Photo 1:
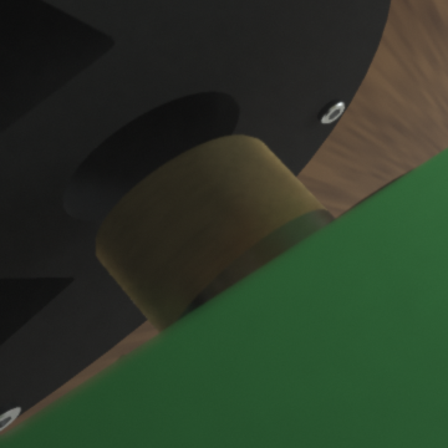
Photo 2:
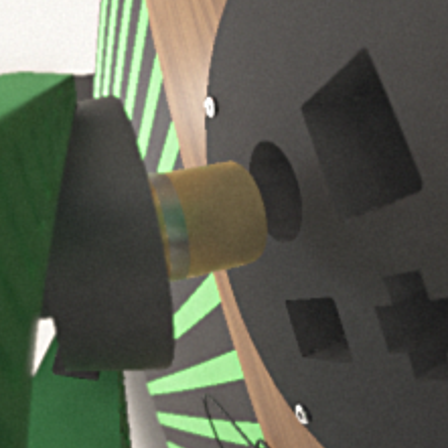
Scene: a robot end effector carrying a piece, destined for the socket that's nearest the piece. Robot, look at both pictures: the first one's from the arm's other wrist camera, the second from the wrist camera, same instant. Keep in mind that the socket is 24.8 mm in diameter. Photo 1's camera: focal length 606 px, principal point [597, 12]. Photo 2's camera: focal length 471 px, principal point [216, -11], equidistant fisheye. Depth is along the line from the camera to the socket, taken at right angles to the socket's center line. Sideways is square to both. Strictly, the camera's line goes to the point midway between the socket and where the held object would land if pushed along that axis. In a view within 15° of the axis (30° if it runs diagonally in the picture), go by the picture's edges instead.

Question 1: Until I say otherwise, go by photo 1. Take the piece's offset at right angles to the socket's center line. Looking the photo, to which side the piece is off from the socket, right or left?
Left
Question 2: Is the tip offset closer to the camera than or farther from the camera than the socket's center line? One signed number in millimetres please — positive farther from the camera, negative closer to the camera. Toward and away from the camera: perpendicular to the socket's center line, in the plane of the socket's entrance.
-2.5
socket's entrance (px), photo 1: [160, 154]
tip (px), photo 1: [184, 193]
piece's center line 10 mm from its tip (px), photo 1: [227, 242]
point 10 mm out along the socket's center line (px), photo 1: [202, 199]
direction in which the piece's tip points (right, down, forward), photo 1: [-0.75, -0.63, 0.20]
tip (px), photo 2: [242, 211]
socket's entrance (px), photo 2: [273, 192]
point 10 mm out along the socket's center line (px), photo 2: [233, 201]
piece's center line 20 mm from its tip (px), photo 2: [154, 228]
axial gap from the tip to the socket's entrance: 8.6 mm
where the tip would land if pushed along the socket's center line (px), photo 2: [277, 202]
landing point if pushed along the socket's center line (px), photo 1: [147, 153]
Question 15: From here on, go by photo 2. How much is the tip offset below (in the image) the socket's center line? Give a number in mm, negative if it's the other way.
2.6
